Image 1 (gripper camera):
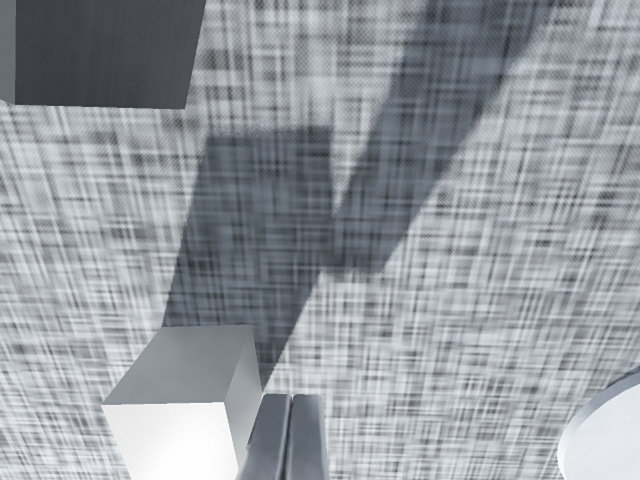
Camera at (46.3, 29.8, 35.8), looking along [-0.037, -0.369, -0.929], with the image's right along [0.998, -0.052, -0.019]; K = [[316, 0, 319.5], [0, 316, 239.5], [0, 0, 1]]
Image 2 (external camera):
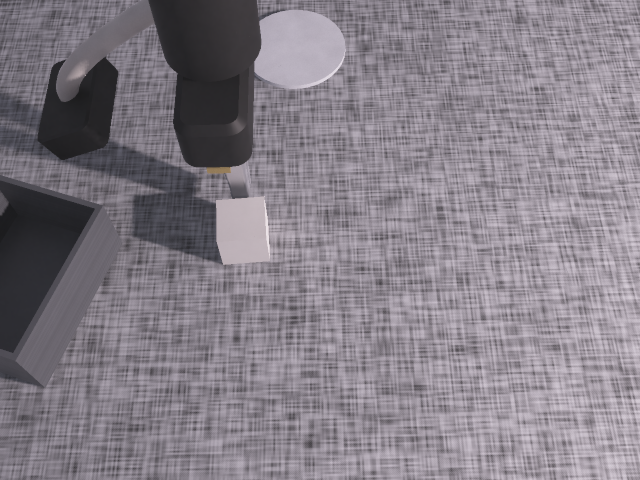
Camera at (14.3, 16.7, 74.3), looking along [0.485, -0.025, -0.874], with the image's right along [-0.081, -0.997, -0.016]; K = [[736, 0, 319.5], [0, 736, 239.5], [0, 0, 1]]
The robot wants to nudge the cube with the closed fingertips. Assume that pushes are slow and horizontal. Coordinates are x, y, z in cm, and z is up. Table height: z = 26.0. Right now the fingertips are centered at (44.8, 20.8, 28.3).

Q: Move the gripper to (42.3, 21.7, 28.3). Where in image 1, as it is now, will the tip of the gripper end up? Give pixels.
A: (213, 391)

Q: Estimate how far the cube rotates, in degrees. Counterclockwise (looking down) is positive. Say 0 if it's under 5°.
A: 14
